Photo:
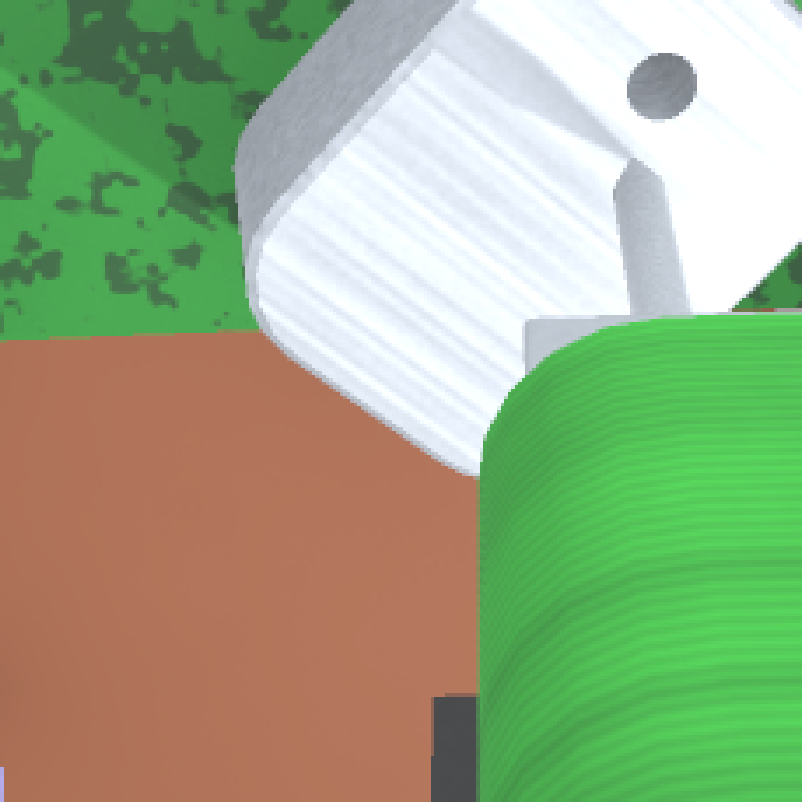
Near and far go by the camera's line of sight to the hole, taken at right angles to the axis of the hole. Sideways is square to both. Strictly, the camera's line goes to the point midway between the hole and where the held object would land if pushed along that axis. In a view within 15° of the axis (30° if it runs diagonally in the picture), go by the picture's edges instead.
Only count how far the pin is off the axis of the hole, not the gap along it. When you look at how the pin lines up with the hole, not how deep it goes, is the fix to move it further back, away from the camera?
No
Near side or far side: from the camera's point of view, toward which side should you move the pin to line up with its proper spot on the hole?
Near side
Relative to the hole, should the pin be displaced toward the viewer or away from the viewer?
Toward the viewer
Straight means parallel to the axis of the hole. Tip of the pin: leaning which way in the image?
Right
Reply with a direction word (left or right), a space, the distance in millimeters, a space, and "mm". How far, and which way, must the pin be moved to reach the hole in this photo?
right 5.7 mm
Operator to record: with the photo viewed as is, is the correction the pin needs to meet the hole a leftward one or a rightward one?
Rightward
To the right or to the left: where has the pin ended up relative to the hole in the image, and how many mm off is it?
To the left, 5.7 mm
